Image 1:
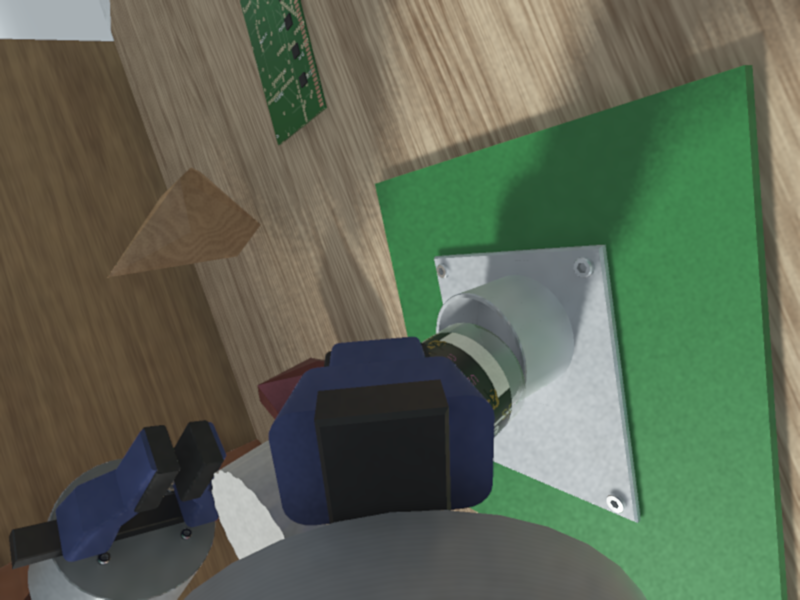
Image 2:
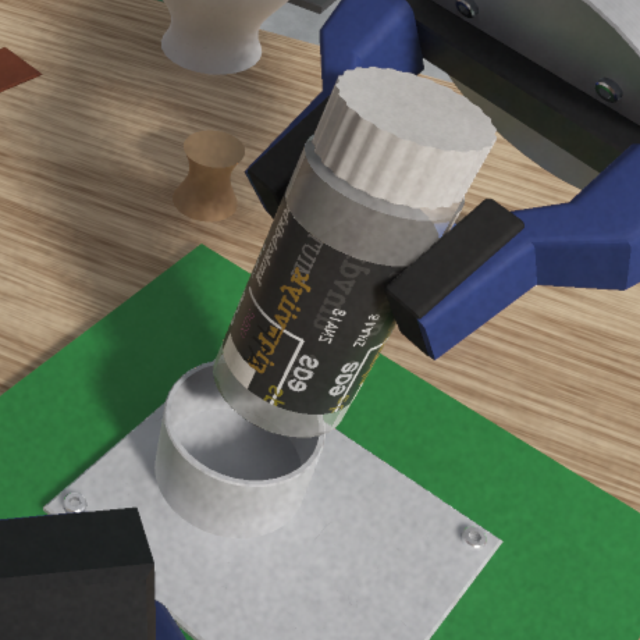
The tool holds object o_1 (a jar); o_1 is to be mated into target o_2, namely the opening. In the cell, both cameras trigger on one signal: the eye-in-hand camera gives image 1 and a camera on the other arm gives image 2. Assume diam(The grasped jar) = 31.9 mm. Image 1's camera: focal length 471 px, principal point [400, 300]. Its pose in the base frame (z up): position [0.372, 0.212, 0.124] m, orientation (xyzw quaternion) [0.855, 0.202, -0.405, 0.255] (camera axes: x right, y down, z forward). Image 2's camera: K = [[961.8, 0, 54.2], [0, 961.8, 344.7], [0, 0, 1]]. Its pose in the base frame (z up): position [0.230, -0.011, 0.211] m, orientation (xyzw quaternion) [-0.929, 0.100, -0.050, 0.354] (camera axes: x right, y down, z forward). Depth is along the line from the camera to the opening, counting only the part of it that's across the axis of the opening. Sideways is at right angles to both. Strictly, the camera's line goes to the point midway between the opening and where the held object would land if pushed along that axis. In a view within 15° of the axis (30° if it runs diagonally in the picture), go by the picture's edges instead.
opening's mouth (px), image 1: [476, 352]
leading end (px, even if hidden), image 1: [479, 371]
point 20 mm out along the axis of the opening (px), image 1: [427, 375]
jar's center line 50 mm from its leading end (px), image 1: [355, 467]
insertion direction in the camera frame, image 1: [0.79, -0.27, 0.54]
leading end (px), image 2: [276, 392]
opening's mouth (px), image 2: [244, 418]
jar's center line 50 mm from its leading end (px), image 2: [360, 219]
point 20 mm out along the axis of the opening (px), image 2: [259, 363]
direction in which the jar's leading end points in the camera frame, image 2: [-0.19, 0.73, 0.66]
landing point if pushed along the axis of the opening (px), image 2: [270, 408]
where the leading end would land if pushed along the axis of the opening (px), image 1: [494, 363]

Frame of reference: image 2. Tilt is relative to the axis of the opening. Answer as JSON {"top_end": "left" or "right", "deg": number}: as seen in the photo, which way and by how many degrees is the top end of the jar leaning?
{"top_end": "right", "deg": 7}

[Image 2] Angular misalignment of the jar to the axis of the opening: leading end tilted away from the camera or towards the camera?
towards

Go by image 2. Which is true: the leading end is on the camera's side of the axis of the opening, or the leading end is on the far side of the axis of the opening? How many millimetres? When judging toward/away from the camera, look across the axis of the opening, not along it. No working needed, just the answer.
far side, 5.2 mm

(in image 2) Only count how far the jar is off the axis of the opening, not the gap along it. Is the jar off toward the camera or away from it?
away
